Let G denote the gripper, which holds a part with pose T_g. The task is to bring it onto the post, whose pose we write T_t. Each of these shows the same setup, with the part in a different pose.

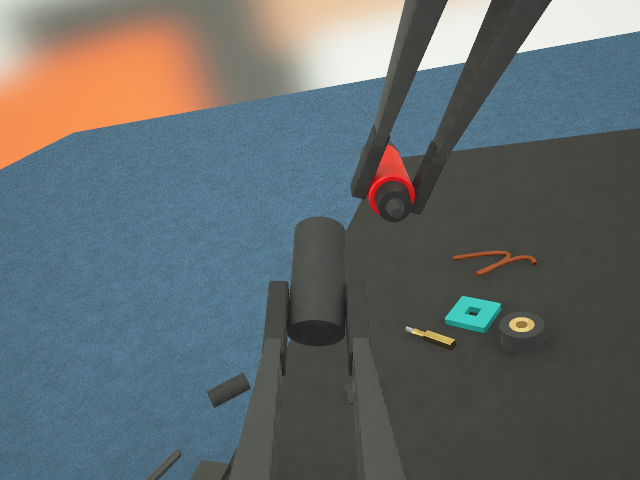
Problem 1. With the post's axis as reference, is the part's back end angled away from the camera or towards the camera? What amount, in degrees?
Away, 26 deg

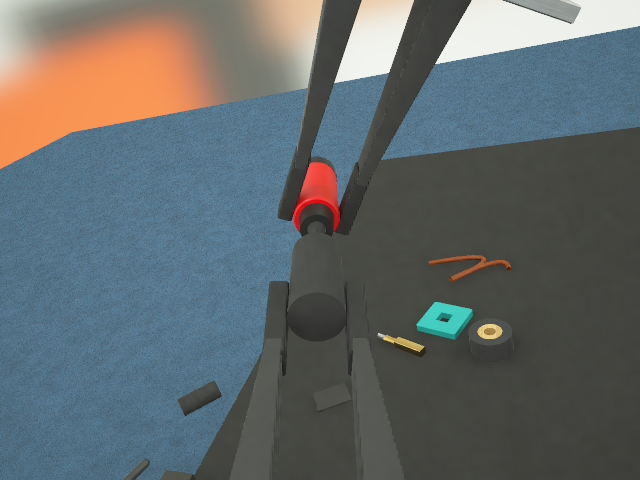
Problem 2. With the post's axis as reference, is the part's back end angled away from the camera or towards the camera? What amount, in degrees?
0 deg

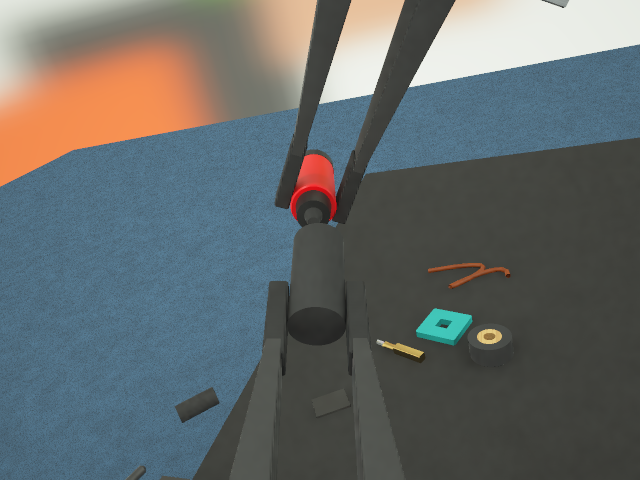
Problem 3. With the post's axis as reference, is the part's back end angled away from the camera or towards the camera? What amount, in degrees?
Away, 15 deg

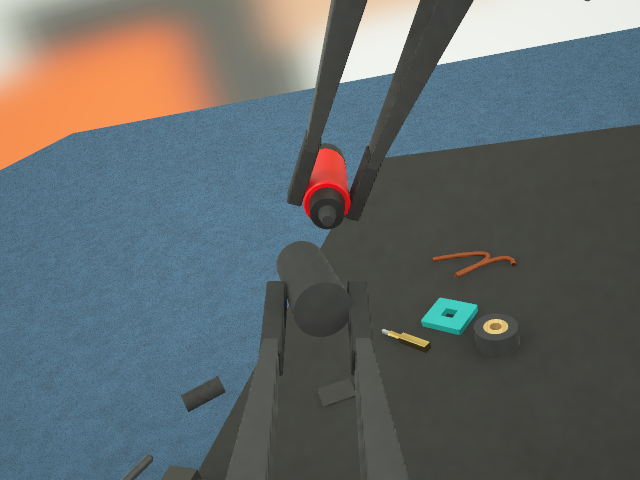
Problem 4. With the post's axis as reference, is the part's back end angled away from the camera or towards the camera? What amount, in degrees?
Towards, 9 deg
